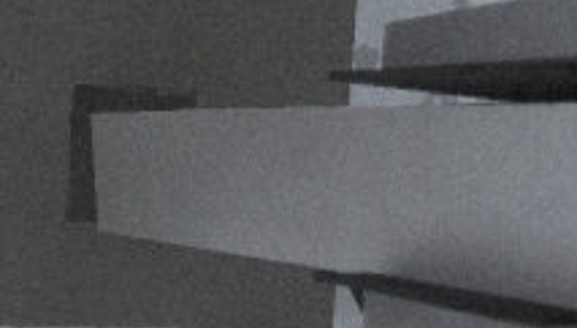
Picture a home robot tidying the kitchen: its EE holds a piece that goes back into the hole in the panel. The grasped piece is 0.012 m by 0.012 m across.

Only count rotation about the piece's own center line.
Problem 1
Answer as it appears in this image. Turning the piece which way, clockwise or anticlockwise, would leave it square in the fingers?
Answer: clockwise
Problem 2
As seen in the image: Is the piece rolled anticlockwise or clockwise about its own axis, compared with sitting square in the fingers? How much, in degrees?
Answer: anticlockwise, 7°
